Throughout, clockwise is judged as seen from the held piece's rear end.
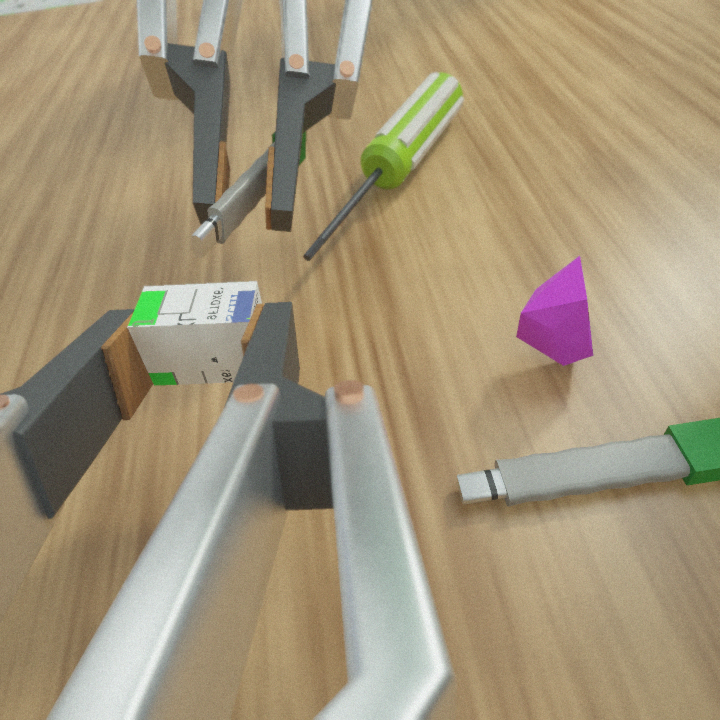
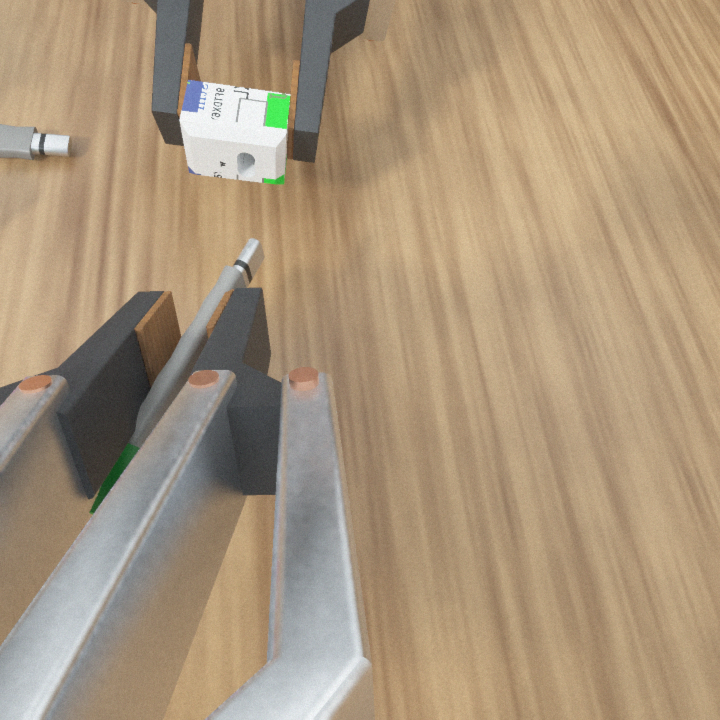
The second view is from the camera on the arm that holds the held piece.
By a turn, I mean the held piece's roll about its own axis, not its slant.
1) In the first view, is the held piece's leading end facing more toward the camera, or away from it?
Toward
